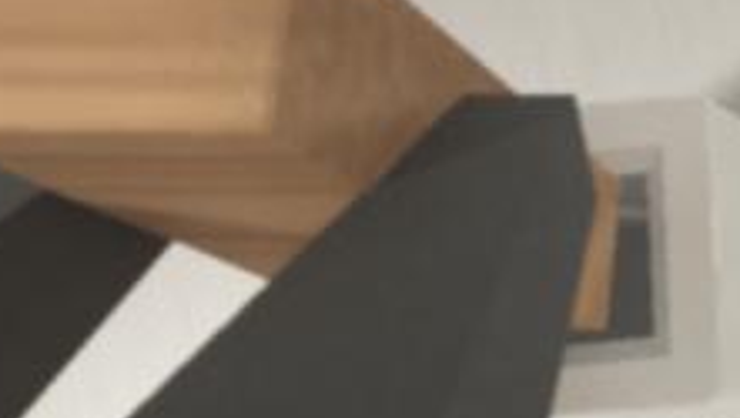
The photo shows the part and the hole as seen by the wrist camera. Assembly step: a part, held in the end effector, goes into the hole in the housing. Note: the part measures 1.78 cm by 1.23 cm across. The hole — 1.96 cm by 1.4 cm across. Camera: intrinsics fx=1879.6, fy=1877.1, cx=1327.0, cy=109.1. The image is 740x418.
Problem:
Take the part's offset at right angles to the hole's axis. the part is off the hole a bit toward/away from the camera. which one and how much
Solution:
away, 0.7 mm
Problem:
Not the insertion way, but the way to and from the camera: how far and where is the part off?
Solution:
0.7 mm too far from the camera
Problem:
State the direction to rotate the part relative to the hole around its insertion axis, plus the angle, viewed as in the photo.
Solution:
counterclockwise, 6°
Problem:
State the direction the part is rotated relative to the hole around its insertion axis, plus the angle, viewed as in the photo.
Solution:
clockwise, 6°
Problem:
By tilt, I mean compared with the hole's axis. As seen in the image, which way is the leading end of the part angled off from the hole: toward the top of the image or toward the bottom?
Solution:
bottom
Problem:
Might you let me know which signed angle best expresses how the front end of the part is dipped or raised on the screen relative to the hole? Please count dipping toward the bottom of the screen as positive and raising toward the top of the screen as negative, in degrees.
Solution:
+7°
